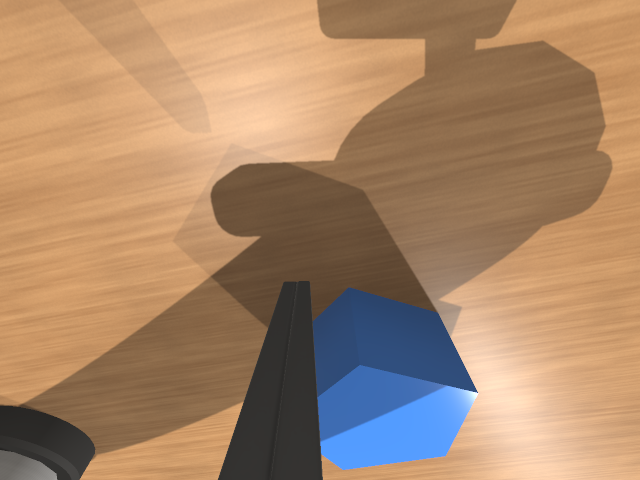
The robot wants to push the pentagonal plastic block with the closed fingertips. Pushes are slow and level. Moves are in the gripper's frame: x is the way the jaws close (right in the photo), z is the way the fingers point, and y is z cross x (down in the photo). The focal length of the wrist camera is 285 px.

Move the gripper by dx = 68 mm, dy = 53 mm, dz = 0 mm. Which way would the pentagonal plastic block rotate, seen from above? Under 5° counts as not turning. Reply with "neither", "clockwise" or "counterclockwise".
clockwise
